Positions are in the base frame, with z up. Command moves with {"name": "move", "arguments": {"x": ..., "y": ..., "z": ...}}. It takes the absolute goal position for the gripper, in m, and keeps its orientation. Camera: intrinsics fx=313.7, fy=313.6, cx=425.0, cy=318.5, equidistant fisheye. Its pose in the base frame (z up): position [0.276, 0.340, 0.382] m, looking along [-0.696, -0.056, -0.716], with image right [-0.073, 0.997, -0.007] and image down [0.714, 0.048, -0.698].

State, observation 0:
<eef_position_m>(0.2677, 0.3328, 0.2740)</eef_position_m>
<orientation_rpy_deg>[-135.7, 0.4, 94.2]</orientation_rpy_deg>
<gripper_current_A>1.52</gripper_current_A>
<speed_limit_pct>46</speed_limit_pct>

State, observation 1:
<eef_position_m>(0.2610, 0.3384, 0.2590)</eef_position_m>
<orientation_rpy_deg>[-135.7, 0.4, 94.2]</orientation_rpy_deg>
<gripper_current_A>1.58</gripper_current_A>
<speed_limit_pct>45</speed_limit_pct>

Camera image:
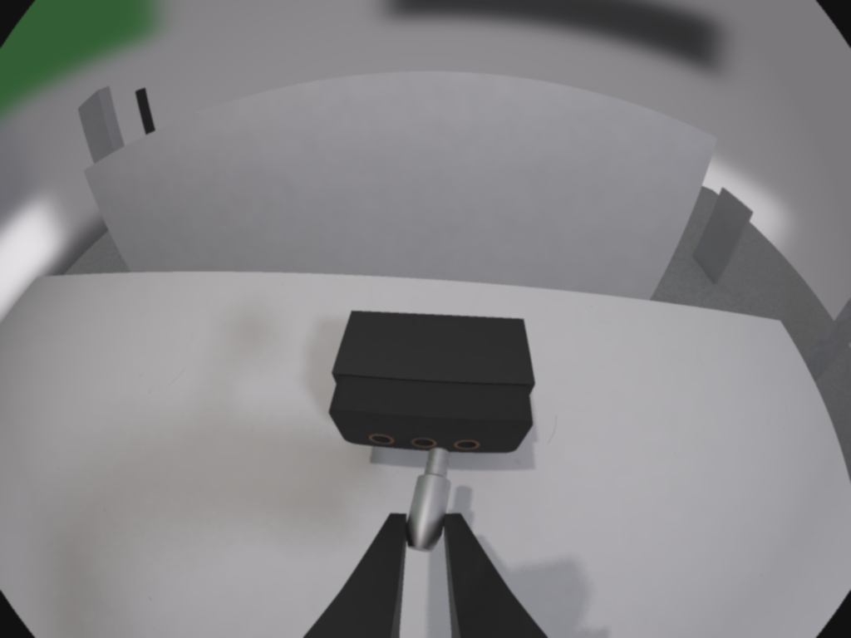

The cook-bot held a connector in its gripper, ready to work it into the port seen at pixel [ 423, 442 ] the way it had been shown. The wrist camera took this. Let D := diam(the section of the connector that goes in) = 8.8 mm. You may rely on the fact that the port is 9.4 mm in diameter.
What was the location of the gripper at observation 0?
(0.2677, 0.3328, 0.2740)
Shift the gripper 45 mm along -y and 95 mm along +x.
{"name": "move", "arguments": {"x": 0.3560, "y": 0.2934, "z": 0.2590}}
